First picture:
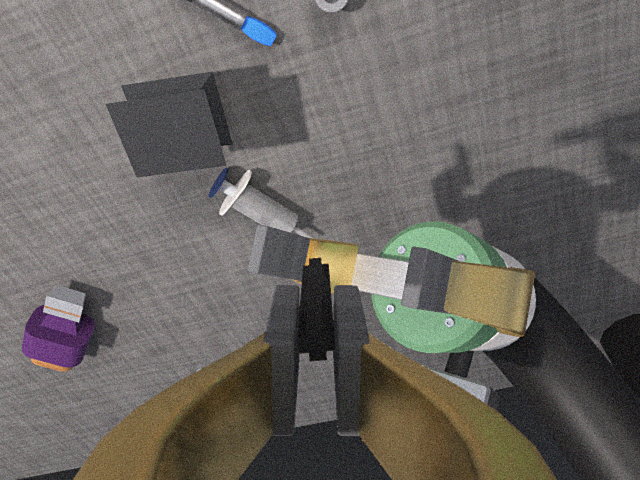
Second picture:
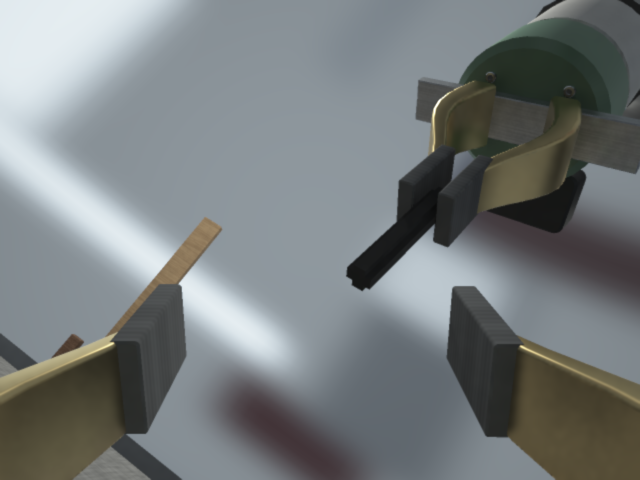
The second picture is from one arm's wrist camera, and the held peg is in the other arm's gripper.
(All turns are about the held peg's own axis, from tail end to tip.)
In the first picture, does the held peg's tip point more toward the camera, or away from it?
Away

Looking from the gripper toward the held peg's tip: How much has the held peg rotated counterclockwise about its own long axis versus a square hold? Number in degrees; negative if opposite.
6

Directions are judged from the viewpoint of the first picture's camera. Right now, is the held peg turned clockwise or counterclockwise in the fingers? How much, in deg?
6 deg counterclockwise
